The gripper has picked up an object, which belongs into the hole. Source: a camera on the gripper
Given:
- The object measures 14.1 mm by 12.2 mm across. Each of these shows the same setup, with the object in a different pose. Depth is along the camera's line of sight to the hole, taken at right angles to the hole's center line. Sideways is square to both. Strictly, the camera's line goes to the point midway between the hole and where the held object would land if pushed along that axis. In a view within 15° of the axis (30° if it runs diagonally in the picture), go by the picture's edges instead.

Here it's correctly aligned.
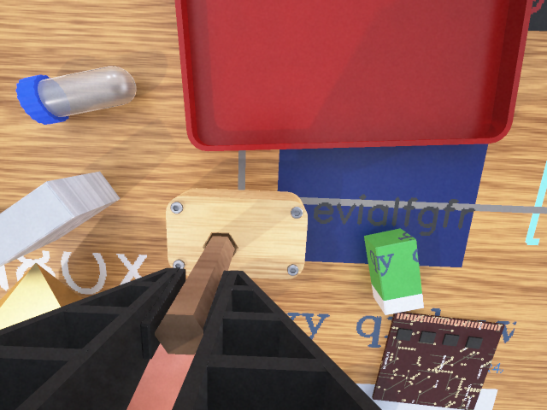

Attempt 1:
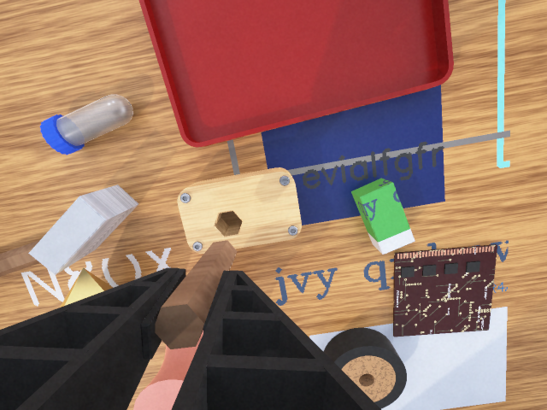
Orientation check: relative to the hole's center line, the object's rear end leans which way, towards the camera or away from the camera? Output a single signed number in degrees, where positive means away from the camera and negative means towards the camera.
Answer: -4

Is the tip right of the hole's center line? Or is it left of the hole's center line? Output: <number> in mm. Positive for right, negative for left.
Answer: 4

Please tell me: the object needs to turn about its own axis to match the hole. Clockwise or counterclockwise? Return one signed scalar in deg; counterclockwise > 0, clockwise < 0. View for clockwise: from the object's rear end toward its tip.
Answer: 1
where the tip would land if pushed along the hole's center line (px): [230, 234]
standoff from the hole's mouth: 27 mm

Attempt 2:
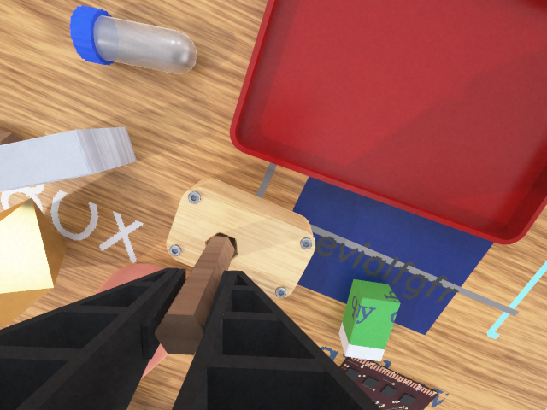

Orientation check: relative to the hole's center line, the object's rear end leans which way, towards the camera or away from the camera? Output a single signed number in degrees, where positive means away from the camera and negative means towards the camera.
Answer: -4

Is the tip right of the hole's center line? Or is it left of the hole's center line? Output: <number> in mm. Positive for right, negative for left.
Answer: -1

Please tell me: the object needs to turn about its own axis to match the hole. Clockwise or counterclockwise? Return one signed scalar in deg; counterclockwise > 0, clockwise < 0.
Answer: -20
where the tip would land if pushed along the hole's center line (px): [220, 247]
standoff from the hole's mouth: 1 mm

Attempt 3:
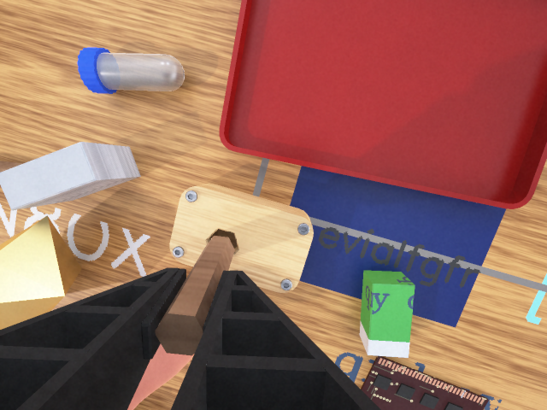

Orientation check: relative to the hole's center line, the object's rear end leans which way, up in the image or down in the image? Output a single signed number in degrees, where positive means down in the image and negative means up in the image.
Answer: 5

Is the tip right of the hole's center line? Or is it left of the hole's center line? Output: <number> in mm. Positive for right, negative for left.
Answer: 0

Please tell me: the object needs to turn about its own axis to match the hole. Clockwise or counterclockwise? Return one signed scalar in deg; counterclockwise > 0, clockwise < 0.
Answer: -8
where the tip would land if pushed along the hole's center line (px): [222, 246]
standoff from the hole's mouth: 3 mm

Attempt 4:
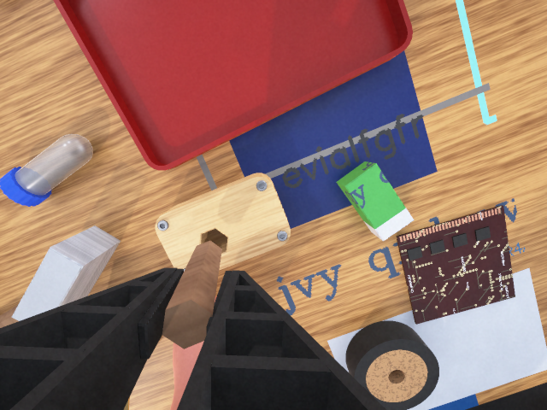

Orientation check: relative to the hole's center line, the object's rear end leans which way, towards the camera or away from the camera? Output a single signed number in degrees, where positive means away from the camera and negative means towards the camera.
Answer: -7

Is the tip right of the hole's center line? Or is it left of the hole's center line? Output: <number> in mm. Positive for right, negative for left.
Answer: 0

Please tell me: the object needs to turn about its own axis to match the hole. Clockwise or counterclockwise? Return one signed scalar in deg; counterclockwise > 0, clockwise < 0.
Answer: 2
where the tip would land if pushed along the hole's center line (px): [213, 243]
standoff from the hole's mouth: 16 mm

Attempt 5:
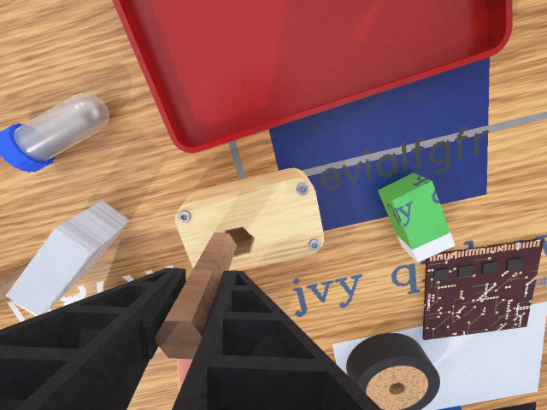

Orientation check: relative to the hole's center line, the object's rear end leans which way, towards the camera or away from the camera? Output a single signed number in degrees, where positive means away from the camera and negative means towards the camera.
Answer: -2

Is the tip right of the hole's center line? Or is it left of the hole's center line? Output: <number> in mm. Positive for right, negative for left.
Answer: -7

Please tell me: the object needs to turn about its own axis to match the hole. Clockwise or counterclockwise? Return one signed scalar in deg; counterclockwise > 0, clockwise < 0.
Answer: 15
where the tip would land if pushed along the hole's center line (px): [222, 242]
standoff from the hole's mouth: 2 mm

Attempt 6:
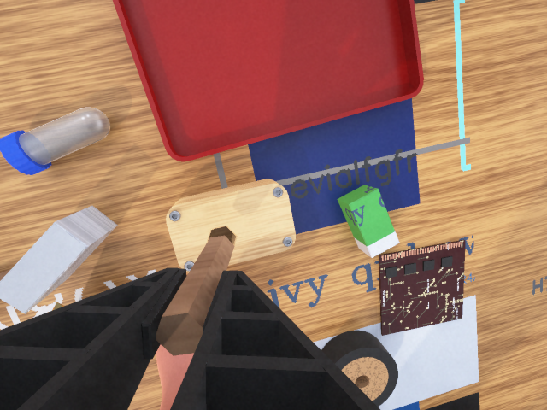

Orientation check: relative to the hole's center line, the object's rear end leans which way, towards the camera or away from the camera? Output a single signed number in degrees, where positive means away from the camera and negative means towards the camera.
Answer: 2

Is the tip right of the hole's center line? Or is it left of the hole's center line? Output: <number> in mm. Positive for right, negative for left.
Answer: -1

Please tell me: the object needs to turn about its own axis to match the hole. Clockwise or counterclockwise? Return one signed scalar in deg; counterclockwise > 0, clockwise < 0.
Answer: 2
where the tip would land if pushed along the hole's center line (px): [220, 235]
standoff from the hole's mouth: 19 mm

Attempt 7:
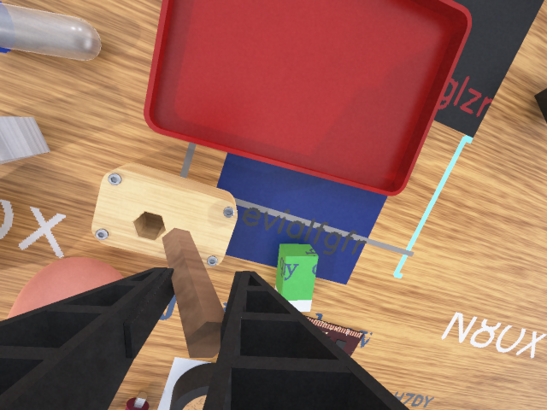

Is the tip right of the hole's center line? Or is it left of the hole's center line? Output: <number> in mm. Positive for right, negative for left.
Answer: 14

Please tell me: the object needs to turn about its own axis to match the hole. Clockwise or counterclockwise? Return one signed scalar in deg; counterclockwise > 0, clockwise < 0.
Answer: 5
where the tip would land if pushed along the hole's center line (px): [181, 228]
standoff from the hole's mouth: 16 mm
